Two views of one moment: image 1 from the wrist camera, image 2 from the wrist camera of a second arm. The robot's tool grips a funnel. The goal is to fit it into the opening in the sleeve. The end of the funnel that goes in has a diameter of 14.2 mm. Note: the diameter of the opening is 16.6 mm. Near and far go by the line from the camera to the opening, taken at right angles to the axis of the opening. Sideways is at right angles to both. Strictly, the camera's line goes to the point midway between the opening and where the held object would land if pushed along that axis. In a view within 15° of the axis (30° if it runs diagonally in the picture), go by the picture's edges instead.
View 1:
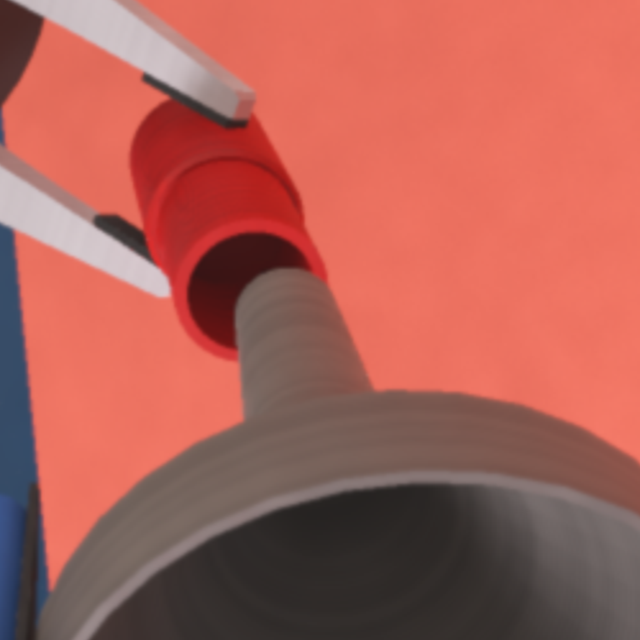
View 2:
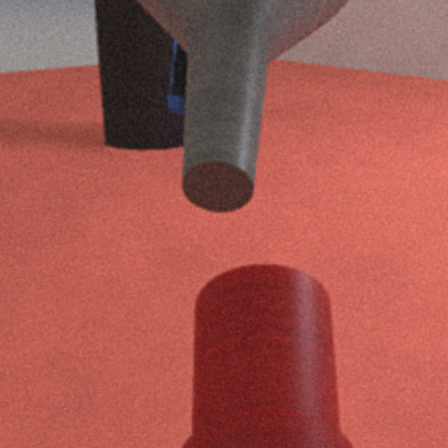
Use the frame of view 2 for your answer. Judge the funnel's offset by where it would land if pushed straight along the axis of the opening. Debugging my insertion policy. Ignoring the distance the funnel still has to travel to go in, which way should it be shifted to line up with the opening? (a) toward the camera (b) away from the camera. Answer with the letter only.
b
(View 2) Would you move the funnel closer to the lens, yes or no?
No
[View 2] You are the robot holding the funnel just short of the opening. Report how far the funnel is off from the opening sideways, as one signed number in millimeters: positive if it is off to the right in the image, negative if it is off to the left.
-6.6 mm
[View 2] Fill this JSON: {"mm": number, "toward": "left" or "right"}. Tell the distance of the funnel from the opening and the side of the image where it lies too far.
{"mm": 6.6, "toward": "left"}
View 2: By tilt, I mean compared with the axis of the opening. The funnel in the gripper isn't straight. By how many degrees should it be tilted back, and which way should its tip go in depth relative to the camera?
3°, tip toward the camera
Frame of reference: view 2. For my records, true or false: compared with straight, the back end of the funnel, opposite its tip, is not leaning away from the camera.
True
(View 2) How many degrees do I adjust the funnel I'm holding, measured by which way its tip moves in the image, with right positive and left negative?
3°
